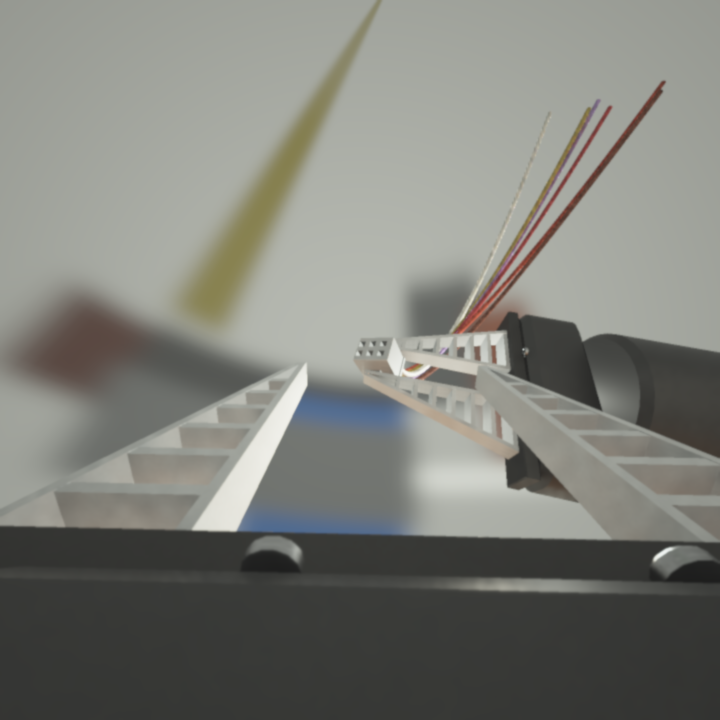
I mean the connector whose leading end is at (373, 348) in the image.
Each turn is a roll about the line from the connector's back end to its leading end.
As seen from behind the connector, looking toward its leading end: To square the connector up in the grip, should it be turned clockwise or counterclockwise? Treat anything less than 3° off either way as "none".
clockwise
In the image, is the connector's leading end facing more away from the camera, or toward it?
toward
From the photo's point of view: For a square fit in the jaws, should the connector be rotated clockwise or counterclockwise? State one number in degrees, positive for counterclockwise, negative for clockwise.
5
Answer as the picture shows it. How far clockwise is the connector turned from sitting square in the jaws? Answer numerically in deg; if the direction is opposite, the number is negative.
5
